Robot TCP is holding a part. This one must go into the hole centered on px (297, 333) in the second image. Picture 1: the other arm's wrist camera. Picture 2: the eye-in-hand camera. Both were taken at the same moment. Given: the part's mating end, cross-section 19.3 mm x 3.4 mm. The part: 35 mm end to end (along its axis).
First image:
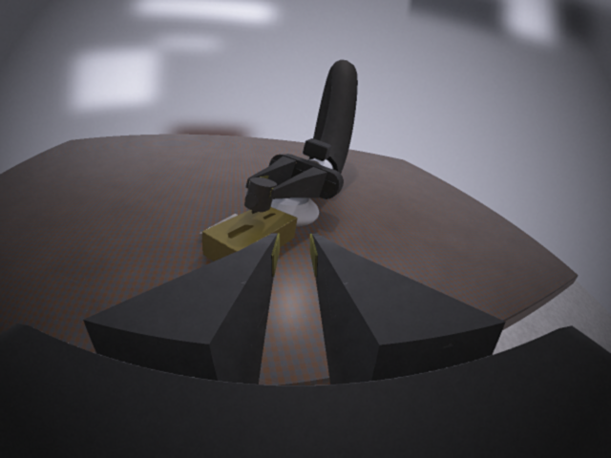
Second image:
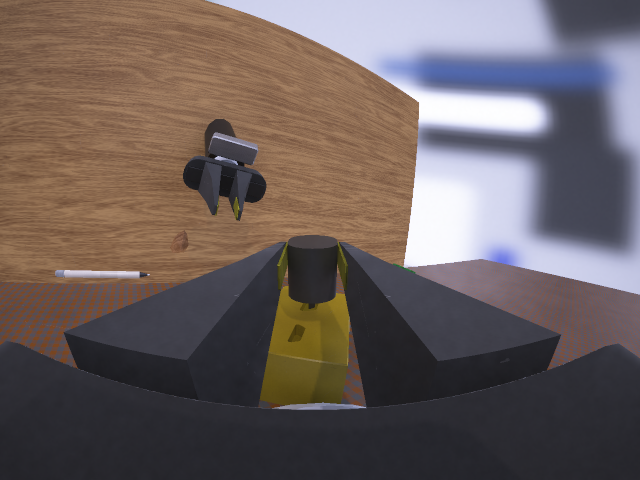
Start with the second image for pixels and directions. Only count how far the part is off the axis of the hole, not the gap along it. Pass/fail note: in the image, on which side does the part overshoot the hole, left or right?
Right
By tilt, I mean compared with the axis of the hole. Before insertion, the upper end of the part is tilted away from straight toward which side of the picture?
Left
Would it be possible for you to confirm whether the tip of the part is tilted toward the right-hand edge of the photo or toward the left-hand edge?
It is tilted toward the right-hand edge.
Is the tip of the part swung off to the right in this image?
Yes.
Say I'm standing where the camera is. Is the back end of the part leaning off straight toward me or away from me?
Toward
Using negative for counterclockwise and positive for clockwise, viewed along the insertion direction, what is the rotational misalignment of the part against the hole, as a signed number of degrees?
-6.0°
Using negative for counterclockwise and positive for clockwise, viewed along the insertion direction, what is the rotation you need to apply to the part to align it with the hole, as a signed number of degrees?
+6.0°
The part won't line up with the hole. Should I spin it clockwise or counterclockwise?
Spin it 6.0° clockwise.
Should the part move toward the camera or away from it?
toward
